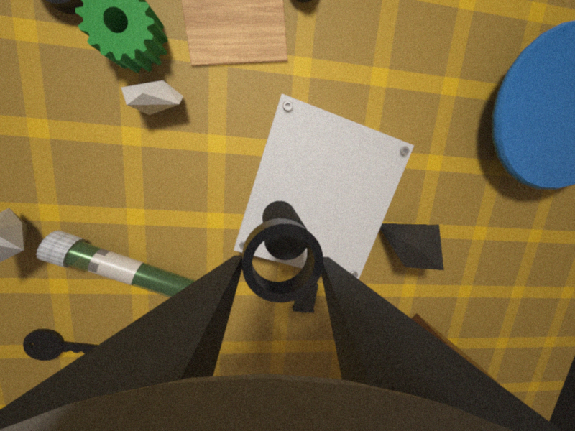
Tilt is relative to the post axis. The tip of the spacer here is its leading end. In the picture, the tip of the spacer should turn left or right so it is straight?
right

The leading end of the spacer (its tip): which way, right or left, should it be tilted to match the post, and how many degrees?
Right, 4°

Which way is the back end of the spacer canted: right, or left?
It's canted right.

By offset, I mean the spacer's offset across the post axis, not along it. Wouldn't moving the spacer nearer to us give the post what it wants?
No

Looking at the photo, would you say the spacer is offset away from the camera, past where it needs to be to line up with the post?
No

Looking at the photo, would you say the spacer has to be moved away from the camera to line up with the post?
Yes

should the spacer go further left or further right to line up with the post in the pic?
further right

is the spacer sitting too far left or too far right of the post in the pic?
too far left

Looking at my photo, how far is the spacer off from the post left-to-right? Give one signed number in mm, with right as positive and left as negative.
-4.9 mm
